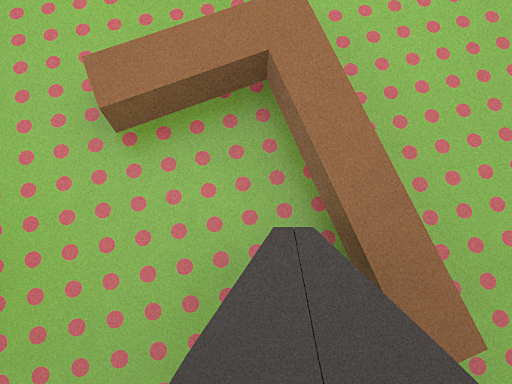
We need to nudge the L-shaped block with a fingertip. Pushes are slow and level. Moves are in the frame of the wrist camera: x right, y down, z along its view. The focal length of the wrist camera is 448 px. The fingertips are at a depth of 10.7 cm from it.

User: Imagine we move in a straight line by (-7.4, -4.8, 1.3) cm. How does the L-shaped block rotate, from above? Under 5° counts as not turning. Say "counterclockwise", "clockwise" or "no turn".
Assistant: no turn
